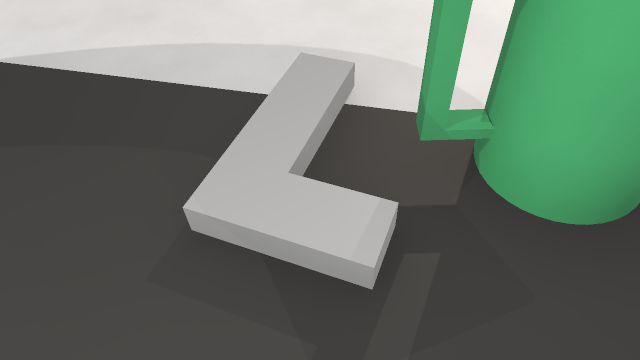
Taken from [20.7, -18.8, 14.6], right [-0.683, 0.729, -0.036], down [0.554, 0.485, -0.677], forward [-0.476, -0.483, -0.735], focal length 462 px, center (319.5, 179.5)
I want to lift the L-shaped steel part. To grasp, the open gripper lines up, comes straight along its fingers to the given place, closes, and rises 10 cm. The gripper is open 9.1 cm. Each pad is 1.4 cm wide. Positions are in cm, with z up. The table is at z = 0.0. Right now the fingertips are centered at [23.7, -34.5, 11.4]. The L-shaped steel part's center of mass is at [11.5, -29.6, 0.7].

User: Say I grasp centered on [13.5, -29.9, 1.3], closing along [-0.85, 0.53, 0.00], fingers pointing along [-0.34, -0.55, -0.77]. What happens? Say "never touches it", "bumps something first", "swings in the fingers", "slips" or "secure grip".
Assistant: slips
